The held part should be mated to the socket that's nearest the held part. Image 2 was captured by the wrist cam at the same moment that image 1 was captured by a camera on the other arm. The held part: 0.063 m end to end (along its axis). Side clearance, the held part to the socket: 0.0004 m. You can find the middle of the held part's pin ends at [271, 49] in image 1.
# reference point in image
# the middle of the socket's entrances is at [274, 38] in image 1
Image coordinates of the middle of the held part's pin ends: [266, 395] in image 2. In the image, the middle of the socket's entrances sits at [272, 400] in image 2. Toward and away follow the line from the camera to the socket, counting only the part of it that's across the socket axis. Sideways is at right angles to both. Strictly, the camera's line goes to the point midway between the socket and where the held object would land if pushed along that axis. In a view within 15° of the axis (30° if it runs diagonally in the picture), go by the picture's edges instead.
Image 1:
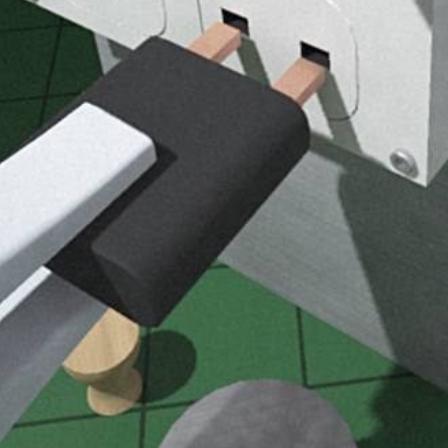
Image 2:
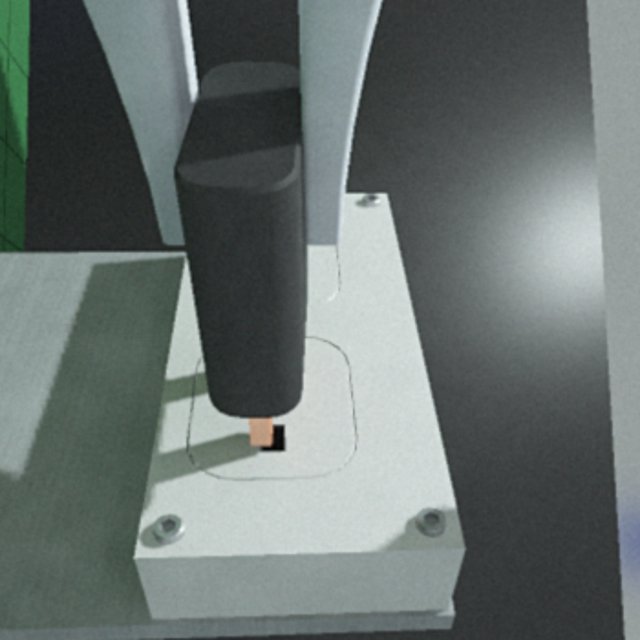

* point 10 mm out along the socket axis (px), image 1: [245, 64]
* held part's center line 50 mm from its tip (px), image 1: [113, 205]
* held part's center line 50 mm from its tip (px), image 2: [251, 190]
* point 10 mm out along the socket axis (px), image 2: [271, 366]
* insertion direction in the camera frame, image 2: [-0.03, 0.72, 0.69]
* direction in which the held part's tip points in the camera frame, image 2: [-0.02, 0.69, 0.72]
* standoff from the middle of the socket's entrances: 2 mm
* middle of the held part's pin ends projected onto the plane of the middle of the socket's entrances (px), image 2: [266, 402]
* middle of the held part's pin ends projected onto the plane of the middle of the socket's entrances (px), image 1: [276, 44]
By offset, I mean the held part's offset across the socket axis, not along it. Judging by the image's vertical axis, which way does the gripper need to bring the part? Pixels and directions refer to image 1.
Up
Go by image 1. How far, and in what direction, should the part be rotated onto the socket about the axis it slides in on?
4 degrees counterclockwise
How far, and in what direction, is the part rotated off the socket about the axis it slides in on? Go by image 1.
4 degrees clockwise
